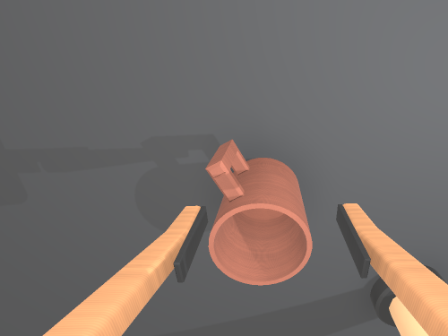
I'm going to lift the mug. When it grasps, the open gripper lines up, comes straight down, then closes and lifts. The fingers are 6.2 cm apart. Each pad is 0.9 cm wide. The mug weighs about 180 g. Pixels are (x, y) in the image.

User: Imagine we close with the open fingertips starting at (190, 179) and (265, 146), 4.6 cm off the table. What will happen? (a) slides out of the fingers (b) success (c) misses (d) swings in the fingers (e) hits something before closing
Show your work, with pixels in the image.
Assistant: Way in: clear.
The fingers overlap it by 2.5 cm from their tips.
Width at the pads: 1.2 cm
Once gripped, the pads press on it head-on.
Weight: about 180 g
Center of mass: (259, 205), 4.8 cm horizontally from the middle of where it's gripped
The pads can hold that.
Answer: b
